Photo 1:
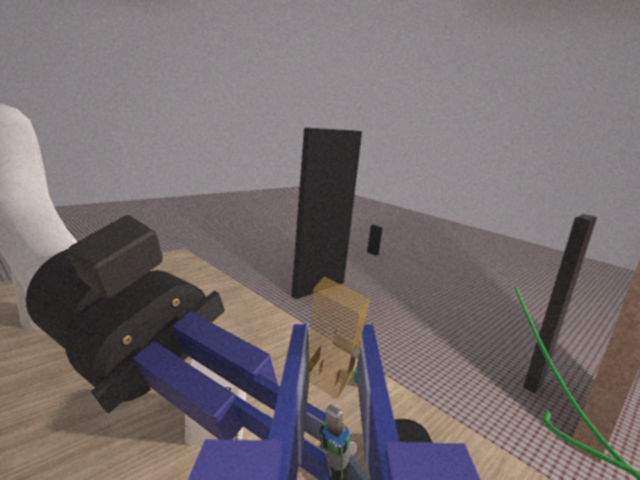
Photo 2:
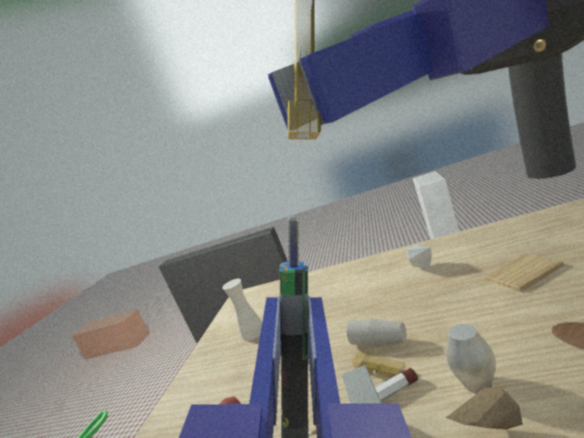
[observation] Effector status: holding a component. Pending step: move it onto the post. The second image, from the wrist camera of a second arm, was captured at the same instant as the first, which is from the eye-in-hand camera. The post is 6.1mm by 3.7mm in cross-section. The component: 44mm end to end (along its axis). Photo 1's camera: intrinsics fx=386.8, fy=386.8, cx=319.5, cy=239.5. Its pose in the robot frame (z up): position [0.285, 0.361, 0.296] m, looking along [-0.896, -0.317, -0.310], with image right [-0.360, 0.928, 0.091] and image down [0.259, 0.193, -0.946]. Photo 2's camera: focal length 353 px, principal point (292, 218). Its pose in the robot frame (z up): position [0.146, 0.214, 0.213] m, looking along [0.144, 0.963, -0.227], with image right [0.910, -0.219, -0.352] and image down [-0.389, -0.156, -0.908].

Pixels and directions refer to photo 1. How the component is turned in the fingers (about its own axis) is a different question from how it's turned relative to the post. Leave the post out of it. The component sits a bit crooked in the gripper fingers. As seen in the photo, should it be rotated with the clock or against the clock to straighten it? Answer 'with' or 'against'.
against

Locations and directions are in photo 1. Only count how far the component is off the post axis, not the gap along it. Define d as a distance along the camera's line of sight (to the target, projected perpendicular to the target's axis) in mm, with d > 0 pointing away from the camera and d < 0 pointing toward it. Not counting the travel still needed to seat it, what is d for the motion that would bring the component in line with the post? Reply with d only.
3

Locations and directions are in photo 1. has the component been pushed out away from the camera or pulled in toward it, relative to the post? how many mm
pulled in toward the camera, 3 mm

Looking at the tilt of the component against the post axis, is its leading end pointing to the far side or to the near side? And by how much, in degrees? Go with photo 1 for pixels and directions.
far side, 5 degrees

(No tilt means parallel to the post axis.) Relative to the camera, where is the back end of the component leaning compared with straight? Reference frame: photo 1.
Toward the camera
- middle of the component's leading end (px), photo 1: (328, 378)
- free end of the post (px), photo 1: (333, 409)
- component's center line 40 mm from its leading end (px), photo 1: (339, 304)
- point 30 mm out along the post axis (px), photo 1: (331, 364)
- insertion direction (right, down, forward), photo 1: [0.04, 0.79, 0.61]
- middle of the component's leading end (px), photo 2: (303, 135)
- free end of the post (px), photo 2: (293, 216)
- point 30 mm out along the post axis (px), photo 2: (292, 126)
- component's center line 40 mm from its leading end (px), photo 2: (303, 13)
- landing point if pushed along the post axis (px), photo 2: (303, 216)
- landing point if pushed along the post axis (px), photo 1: (330, 418)

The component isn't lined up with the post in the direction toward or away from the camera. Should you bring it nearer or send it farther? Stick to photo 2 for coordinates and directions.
Nearer

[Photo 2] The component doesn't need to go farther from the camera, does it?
No, it doesn't.
